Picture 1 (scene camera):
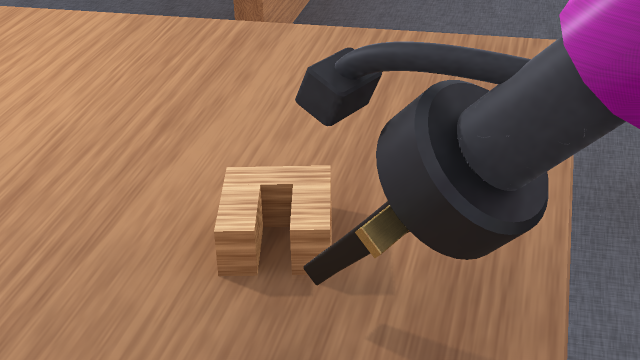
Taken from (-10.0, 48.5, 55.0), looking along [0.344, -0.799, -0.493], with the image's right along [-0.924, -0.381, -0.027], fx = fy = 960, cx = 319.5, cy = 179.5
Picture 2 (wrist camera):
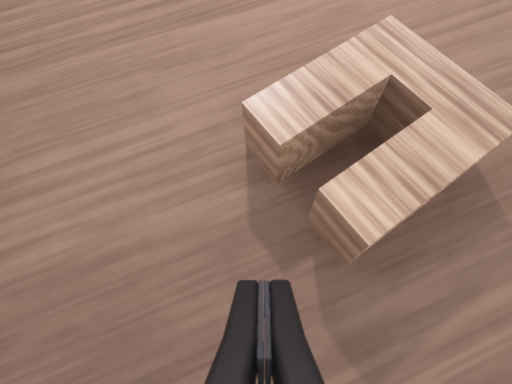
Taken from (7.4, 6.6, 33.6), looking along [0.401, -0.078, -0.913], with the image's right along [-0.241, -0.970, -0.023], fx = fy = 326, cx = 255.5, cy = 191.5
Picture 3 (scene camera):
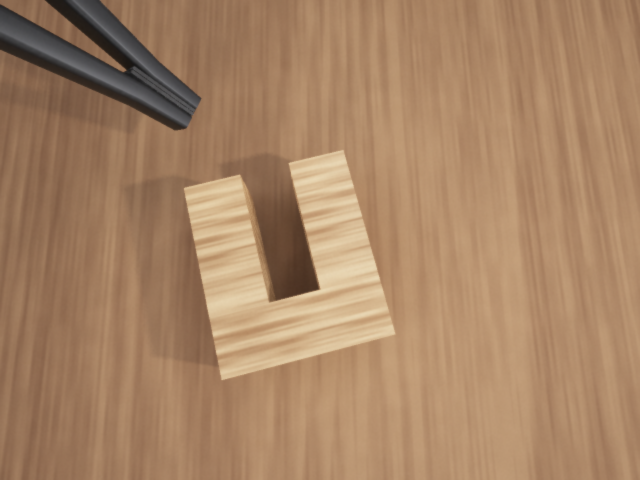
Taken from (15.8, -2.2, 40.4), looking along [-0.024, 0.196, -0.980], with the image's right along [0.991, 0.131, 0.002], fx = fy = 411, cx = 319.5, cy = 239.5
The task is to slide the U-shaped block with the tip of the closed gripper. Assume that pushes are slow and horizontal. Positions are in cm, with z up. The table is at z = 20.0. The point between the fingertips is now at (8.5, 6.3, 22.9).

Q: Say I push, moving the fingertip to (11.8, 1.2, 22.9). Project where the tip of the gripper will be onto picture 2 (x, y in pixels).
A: (375, 171)

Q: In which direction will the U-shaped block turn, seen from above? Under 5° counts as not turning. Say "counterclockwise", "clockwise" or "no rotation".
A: counterclockwise

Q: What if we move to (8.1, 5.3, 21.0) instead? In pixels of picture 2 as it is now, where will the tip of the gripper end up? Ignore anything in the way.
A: (294, 307)

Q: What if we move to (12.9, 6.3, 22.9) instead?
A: (234, 178)

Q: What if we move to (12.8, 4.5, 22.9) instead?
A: (283, 169)
